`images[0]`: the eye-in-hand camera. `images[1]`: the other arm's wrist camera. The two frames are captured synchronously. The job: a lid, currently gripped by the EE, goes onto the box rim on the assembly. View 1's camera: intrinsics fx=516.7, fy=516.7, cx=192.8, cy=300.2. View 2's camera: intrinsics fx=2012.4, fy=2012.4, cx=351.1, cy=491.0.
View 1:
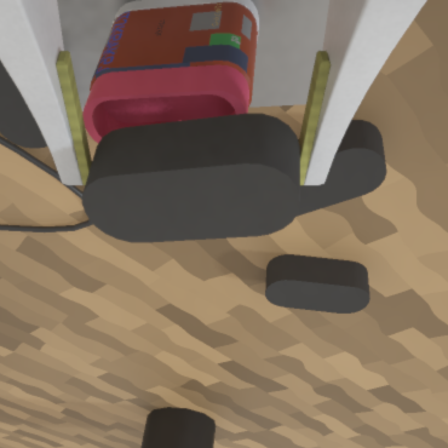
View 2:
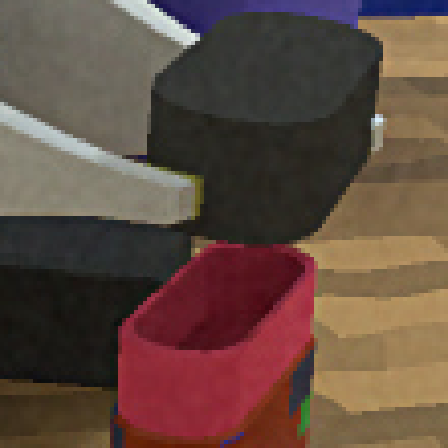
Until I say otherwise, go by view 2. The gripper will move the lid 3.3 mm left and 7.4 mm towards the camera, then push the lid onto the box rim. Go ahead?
No. Tilt the lid's tail end 2° left, pivoting on its leading end. Roll it 4° clockwise, as seen from its tail end. Then make that move, and push it straight on.
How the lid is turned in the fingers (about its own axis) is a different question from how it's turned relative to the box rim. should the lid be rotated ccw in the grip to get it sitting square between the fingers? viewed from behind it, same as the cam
no
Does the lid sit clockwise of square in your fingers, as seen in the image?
No
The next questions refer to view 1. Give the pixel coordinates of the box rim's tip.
[163, 122]
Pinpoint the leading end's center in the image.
[195, 158]
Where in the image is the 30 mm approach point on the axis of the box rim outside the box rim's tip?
[139, 225]
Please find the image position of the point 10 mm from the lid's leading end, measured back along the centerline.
[189, 195]
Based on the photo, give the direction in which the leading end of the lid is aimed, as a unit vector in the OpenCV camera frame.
[0.11, -0.85, 0.52]
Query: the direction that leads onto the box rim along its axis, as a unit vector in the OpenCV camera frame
[0.12, -0.82, 0.56]
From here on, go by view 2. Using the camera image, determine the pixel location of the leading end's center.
[260, 178]
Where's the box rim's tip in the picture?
[222, 295]
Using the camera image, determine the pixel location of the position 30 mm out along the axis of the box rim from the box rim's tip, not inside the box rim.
[239, 27]
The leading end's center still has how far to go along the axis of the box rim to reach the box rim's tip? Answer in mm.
11.2 mm
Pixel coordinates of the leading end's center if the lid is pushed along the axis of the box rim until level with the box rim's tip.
[254, 271]
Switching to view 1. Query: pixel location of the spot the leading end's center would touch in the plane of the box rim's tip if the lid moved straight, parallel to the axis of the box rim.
[201, 123]
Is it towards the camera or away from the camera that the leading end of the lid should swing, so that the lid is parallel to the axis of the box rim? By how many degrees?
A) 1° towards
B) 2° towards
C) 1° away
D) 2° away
D
